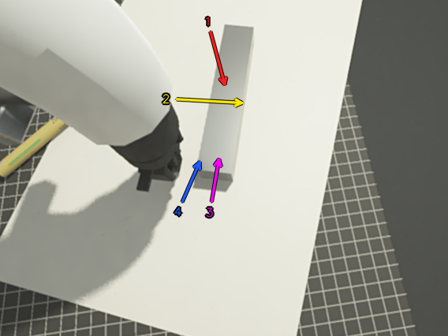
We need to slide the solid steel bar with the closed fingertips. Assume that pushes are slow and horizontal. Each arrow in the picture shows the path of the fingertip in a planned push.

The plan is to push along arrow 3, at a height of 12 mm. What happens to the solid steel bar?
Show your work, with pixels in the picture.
The push goes from [211, 201] to [218, 159].
In the picture, it goes mostly up.
The center of mass is at [228, 98].
The push's line passes through the center of mass.
Pushing up, through the center of mass, slides it with almost no turn.
Answer: It slides along with almost no turn.
